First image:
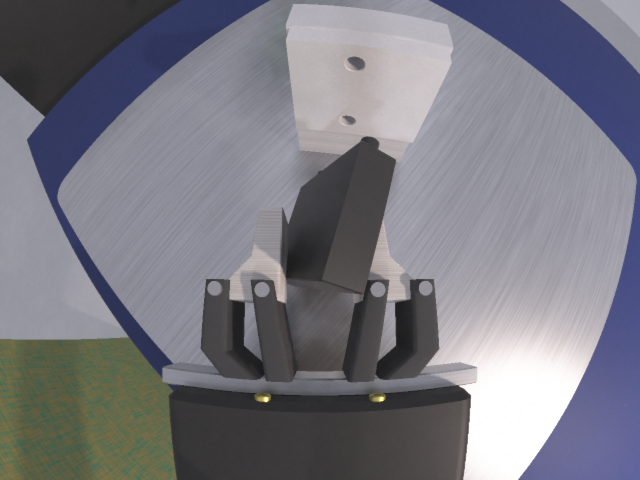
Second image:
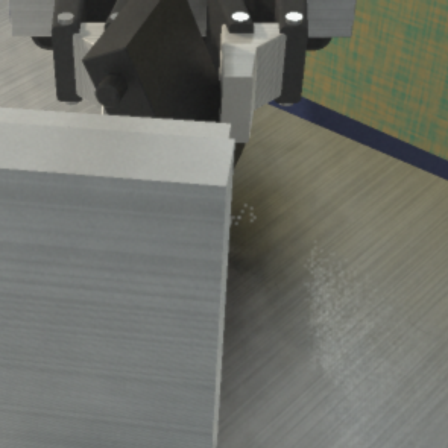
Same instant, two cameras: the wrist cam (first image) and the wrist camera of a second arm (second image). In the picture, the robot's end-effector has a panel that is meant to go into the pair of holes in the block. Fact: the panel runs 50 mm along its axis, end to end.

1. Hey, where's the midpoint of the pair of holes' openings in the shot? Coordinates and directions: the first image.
x=350, y=95
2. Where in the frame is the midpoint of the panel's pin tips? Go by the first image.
x=344, y=159
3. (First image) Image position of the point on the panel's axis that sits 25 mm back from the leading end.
x=327, y=217
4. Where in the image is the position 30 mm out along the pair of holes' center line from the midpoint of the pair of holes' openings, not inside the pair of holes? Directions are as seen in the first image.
x=345, y=153
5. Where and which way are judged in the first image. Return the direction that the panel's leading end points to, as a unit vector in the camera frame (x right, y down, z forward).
[0.28, -0.93, 0.23]
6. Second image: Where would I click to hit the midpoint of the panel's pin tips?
x=136, y=161
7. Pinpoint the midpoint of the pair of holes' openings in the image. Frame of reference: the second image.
x=115, y=223
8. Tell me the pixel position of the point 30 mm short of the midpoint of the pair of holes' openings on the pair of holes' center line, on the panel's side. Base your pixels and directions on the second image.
x=136, y=151
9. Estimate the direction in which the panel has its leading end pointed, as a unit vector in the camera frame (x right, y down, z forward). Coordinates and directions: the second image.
[-0.34, 0.66, -0.67]
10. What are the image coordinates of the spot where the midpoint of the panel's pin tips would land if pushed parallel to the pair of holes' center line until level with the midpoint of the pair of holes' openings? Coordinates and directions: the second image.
x=115, y=234
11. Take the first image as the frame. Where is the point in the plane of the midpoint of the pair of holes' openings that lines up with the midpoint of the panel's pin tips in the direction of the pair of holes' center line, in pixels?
x=350, y=100
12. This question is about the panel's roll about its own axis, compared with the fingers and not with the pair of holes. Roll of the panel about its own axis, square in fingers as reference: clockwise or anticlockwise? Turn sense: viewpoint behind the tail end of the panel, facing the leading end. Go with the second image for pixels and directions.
clockwise
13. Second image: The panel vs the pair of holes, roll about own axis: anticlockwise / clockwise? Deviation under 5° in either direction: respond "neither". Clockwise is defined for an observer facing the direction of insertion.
clockwise
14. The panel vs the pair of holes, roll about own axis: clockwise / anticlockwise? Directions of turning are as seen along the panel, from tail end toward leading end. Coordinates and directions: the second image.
clockwise
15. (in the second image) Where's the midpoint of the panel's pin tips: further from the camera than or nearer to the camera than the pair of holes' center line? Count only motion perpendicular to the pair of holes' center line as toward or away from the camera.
further
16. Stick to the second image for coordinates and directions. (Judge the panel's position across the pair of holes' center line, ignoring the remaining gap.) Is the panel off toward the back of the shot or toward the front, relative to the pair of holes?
Toward the back
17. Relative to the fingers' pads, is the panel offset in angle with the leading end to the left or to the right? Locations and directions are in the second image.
left
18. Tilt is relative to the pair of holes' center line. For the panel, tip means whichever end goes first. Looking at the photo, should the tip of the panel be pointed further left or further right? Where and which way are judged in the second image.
It should be pointed further right.
